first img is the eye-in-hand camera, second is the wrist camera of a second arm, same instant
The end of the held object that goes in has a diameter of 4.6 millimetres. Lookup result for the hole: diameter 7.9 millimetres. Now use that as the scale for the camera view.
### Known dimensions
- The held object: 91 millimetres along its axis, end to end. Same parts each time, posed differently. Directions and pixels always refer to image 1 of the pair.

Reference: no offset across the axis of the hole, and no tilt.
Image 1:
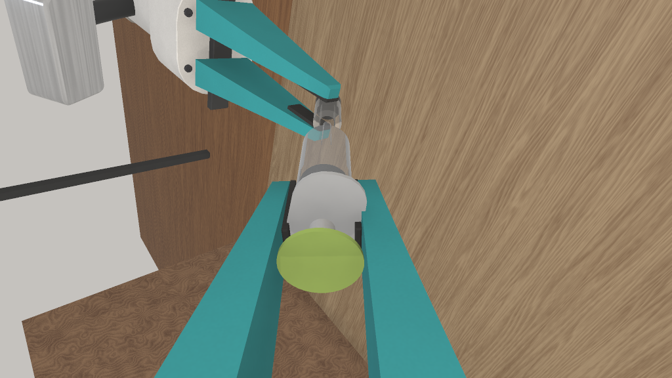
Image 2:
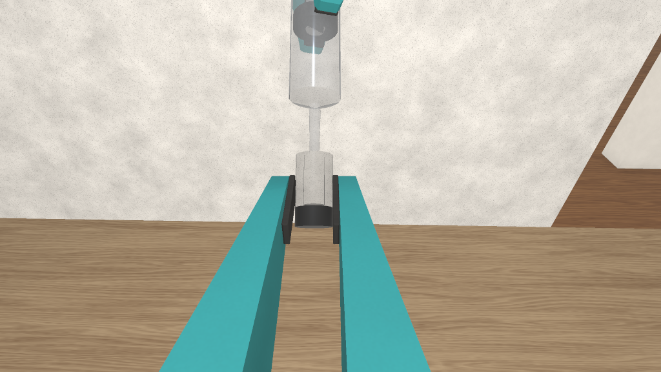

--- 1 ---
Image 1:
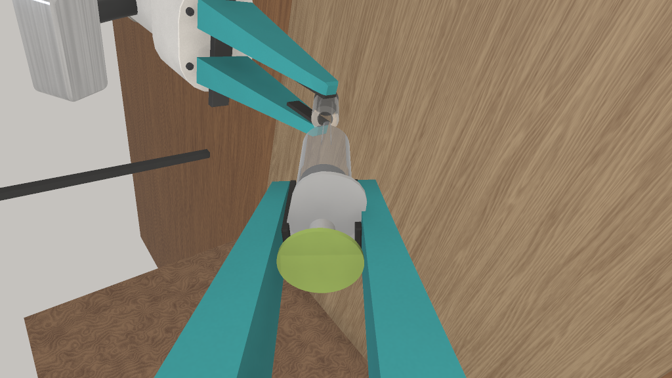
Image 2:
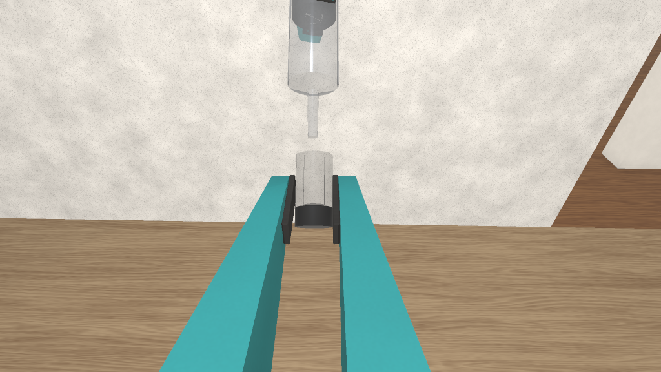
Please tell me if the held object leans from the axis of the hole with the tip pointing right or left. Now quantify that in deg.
0.0°
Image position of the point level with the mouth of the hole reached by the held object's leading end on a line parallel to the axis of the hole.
[327, 118]
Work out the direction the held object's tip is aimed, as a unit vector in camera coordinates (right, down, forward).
[0.00, -0.57, 0.82]

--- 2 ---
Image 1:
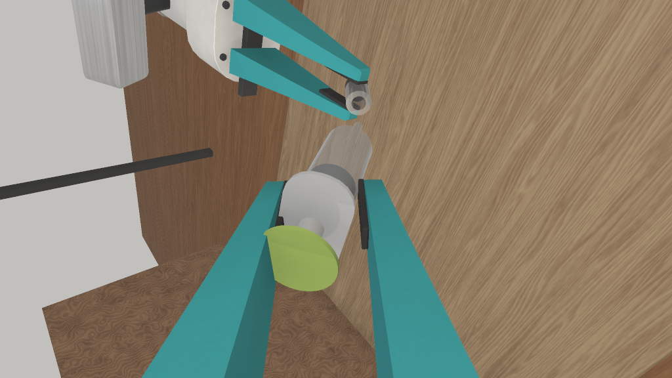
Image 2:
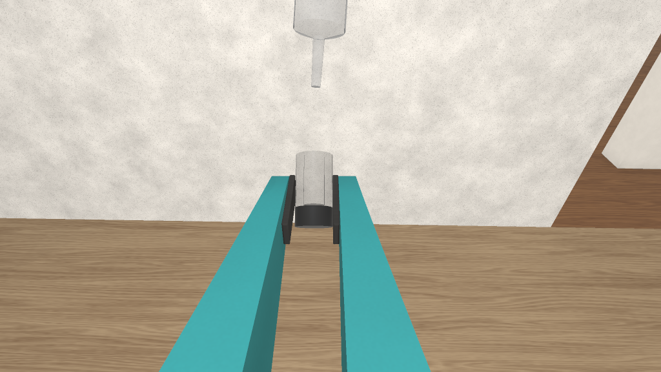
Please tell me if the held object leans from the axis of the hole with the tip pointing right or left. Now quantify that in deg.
14.0° right
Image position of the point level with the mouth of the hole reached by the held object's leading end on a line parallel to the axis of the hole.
[356, 103]
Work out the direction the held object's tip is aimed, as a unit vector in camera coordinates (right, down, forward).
[0.24, -0.56, 0.79]
